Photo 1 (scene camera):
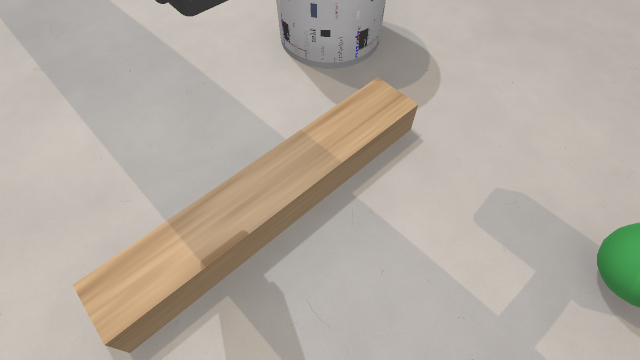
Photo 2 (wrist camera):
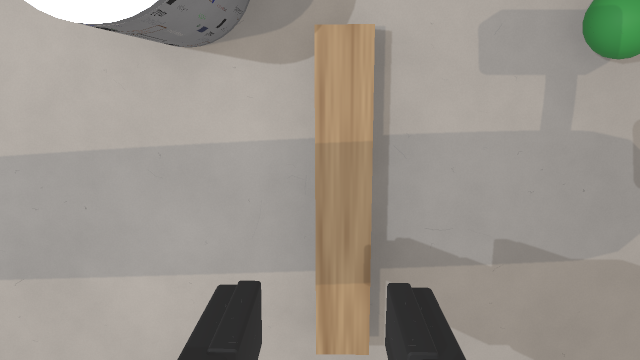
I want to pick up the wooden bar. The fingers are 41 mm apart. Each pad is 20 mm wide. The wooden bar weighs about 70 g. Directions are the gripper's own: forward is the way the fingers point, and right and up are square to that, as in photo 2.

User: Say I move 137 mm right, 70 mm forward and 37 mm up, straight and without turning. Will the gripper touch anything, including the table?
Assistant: No

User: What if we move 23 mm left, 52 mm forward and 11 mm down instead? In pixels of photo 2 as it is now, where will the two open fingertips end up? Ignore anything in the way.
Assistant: (225, 279) and (318, 280)
